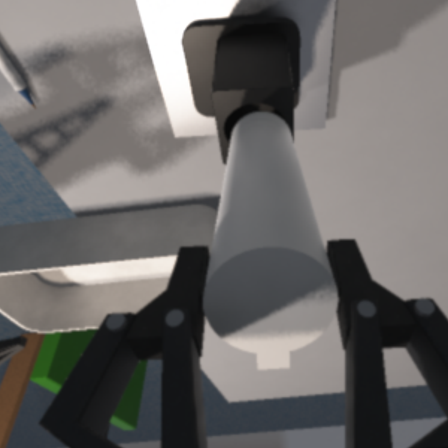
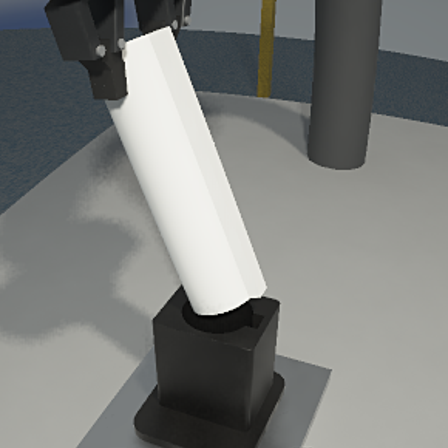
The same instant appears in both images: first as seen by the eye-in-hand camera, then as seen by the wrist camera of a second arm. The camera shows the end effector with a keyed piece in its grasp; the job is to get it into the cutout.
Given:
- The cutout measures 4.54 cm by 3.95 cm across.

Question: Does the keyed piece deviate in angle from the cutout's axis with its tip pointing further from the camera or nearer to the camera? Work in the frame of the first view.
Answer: further
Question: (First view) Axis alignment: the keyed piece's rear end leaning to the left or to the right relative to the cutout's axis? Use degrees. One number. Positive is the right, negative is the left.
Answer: 0
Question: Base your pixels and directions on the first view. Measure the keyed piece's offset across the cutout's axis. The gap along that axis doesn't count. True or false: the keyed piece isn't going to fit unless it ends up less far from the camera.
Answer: True
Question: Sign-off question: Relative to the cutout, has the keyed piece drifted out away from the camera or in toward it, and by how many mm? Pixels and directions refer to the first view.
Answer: Out away from the camera, 3 mm
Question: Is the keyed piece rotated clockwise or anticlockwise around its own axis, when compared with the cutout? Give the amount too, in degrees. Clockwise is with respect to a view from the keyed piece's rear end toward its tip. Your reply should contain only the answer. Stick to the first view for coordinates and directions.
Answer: 1 degree clockwise
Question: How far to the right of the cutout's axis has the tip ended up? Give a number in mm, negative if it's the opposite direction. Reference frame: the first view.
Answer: 3
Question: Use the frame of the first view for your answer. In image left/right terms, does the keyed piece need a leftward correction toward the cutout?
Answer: Yes
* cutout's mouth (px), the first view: (255, 129)
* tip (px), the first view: (261, 141)
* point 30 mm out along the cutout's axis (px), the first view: (256, 163)
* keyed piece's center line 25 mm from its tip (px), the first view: (262, 155)
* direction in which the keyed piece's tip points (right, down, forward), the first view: [-0.03, -0.40, 0.92]
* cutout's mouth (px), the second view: (217, 310)
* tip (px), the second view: (224, 296)
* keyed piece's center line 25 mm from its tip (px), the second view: (208, 256)
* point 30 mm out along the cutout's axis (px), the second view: (218, 265)
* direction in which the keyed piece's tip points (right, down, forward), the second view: [0.32, 0.81, 0.49]
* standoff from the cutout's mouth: 8 mm
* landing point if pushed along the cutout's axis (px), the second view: (224, 308)
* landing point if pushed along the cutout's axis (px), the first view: (261, 132)
